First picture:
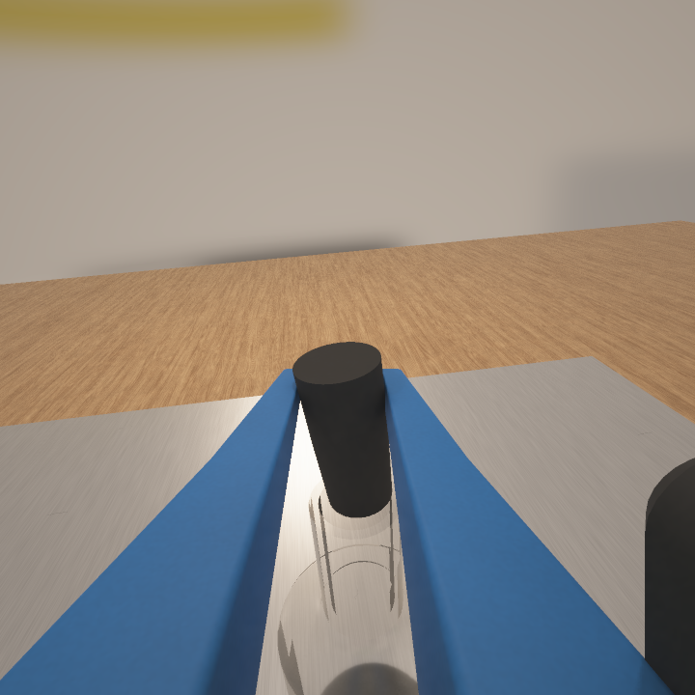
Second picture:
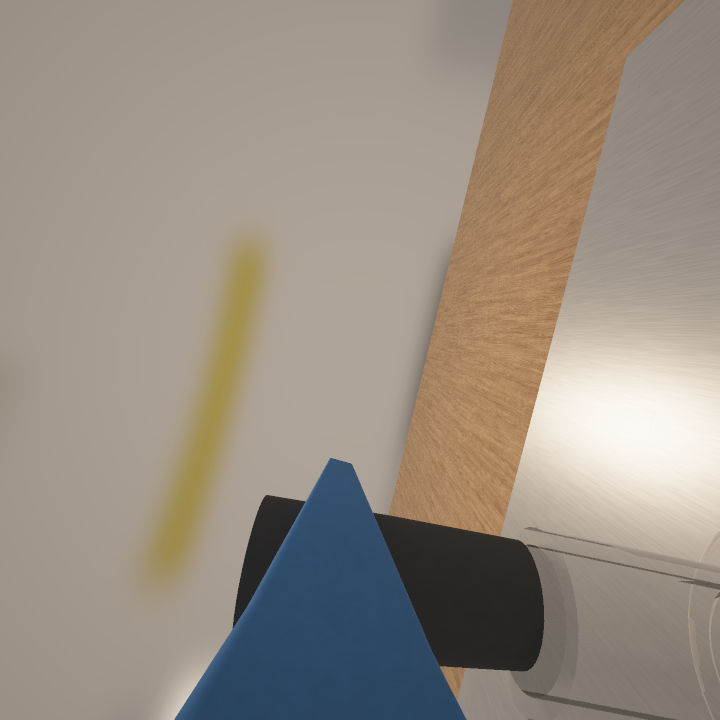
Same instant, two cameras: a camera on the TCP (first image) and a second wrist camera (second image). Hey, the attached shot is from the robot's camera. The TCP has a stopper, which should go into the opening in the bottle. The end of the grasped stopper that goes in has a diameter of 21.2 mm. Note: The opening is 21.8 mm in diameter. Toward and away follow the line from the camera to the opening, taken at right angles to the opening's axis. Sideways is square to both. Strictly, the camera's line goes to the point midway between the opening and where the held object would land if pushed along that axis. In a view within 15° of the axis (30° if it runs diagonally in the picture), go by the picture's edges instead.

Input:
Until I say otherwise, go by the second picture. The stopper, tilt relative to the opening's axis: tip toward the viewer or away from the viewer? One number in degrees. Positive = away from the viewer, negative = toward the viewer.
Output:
-3
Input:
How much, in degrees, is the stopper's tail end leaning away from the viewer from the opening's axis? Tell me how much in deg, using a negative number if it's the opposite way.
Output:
3
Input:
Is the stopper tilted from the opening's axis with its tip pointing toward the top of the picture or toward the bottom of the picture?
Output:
up
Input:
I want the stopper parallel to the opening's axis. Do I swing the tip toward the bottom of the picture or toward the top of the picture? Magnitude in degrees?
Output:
down, 3°
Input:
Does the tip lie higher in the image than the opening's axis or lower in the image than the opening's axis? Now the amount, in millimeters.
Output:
higher, 1.7 mm
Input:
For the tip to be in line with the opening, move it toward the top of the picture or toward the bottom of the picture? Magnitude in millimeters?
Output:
down, 1.7 mm
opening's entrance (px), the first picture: [354, 499]
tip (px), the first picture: [360, 492]
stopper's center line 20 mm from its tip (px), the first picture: [350, 437]
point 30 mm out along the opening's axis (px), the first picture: [347, 415]
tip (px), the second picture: [516, 600]
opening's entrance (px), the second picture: [528, 614]
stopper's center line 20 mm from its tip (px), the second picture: [397, 585]
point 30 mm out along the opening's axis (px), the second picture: [351, 579]
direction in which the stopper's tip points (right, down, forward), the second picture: [0.99, 0.15, 0.03]
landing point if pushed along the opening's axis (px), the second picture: [529, 603]
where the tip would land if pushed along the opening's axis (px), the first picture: [360, 498]
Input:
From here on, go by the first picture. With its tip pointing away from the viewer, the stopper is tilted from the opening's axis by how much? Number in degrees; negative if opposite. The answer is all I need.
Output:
0
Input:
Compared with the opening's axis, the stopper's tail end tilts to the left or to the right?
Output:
left
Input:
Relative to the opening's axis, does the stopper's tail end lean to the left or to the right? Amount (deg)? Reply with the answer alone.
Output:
left, 5°
